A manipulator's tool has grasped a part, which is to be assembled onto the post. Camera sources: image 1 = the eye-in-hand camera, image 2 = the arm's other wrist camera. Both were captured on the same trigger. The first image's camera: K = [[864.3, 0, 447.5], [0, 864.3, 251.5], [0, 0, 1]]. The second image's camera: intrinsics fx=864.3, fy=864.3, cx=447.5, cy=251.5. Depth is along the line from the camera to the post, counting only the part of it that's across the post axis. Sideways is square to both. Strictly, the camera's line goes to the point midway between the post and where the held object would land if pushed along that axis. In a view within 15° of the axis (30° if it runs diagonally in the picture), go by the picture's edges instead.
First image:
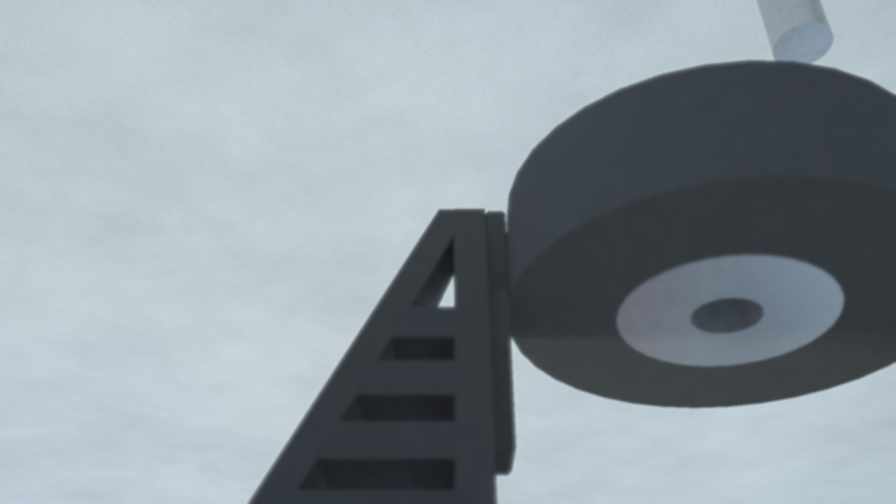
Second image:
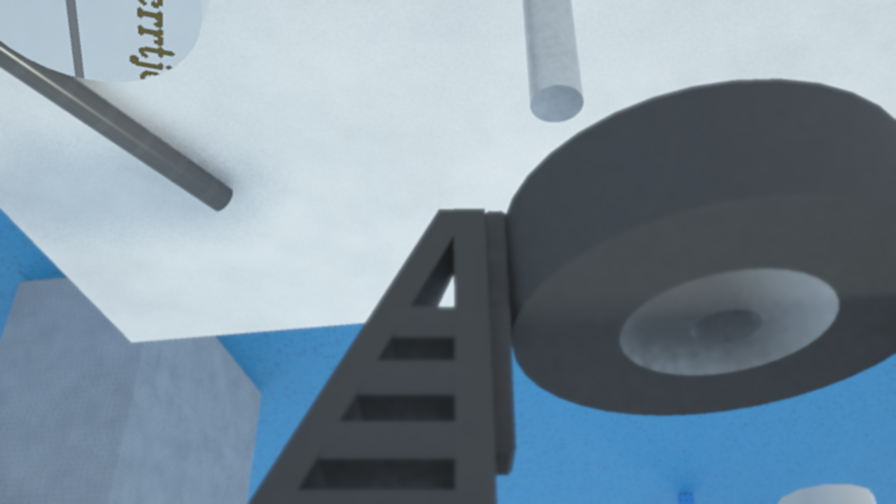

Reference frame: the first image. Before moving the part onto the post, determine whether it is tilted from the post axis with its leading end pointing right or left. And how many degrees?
right, 2.1 deg
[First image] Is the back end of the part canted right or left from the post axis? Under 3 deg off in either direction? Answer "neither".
neither
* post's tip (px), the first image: (802, 45)
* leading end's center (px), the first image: (708, 205)
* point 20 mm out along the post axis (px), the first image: (852, 191)
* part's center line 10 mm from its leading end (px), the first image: (722, 291)
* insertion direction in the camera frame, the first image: [0.00, -0.82, 0.57]
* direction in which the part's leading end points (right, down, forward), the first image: [0.04, -0.82, 0.57]
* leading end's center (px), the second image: (698, 217)
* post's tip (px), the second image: (556, 104)
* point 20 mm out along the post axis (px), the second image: (570, 245)
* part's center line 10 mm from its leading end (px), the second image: (720, 302)
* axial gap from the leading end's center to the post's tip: 19.0 mm
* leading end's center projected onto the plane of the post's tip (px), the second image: (671, 82)
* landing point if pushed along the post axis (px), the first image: (679, 69)
